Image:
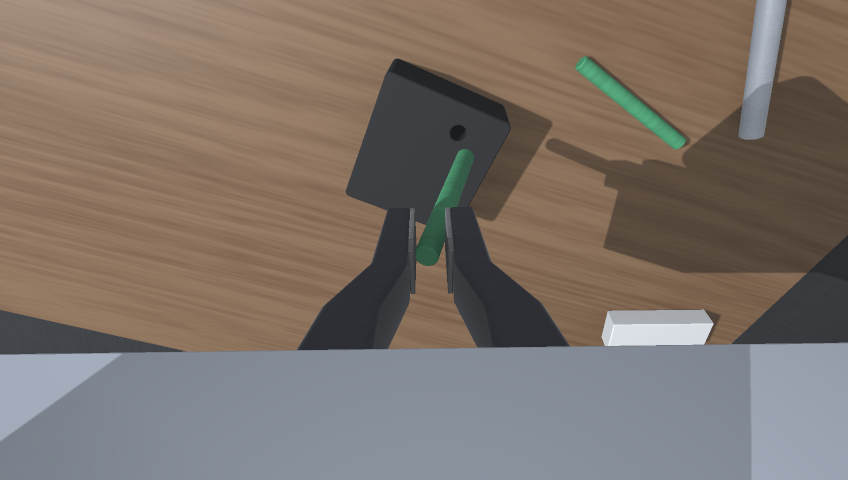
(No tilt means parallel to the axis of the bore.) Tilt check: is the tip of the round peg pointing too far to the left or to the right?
right
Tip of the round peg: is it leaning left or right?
Right.
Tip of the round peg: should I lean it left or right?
Left.
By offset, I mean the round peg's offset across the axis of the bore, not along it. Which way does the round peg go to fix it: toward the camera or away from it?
Toward the camera, 1.0 mm.
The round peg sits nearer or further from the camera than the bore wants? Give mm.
Further, 1.0 mm.
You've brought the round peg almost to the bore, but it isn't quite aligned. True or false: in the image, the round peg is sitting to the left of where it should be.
False
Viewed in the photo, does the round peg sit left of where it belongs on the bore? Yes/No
No
